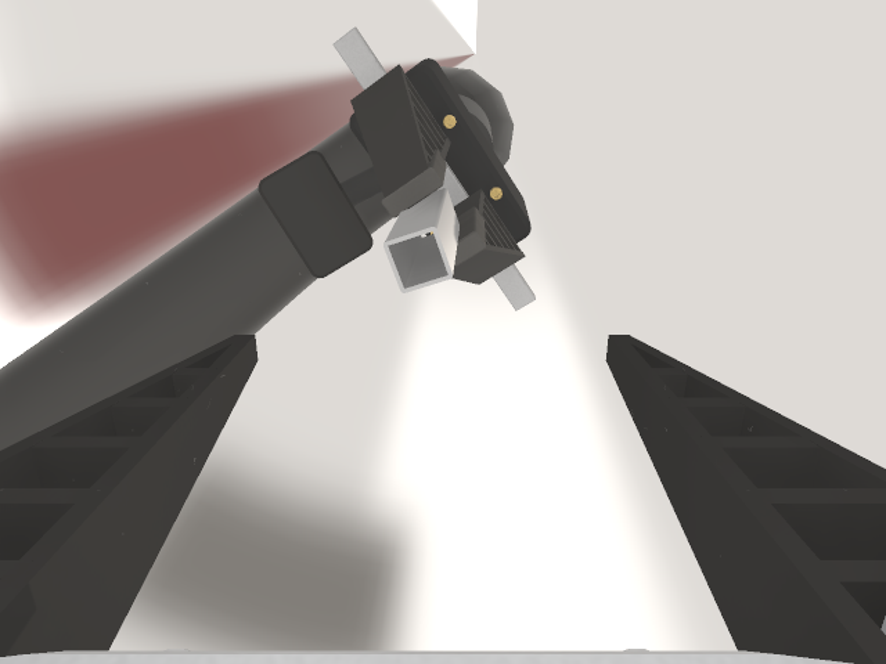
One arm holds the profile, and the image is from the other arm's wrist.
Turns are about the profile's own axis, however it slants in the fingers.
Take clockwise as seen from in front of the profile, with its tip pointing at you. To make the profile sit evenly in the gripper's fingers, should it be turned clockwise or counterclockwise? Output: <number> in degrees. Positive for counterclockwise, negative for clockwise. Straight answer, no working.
15.2

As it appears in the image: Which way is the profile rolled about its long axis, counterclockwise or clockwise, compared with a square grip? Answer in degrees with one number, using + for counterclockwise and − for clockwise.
-15.2

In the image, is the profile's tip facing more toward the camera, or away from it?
toward

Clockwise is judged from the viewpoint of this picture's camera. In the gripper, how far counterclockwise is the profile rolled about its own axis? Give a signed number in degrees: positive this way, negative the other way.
-15.2

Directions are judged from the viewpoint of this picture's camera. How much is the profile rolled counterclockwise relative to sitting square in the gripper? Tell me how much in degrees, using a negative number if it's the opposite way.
-15.2
